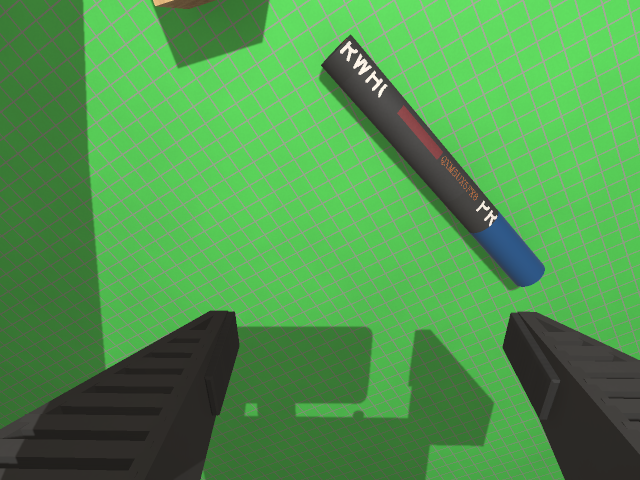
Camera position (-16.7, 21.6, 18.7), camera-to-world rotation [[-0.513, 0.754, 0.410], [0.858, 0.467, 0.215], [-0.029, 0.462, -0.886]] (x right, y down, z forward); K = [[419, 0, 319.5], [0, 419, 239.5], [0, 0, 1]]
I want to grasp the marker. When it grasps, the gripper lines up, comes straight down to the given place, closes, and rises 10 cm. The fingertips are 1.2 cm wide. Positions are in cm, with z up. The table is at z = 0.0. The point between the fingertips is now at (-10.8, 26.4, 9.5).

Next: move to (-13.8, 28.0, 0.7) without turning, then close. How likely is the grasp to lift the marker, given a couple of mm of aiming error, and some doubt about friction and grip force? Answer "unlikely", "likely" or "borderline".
borderline

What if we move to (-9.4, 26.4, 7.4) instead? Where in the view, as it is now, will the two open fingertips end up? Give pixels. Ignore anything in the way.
(231, 316) and (452, 317)

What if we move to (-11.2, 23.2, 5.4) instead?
(181, 204) and (395, 203)

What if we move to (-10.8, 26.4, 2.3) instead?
(271, 219) and (443, 219)

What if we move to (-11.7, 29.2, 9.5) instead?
(340, 347) and (605, 349)
